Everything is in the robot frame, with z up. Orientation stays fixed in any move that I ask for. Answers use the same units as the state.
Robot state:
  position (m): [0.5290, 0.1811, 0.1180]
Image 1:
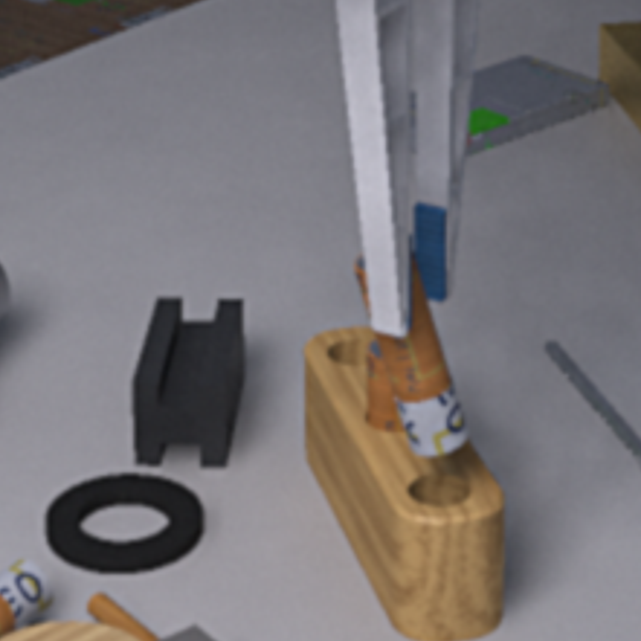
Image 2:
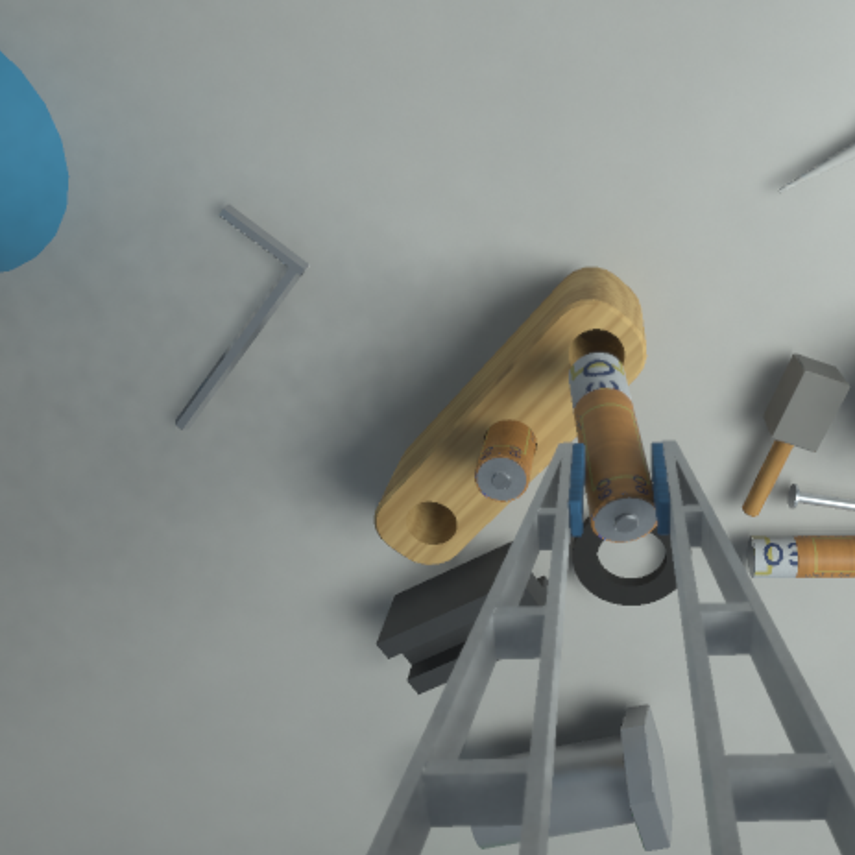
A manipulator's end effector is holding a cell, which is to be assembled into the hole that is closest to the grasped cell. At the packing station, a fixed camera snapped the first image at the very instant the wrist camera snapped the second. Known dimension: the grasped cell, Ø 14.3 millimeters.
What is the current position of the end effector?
[0.5290, 0.1811, 0.1180]
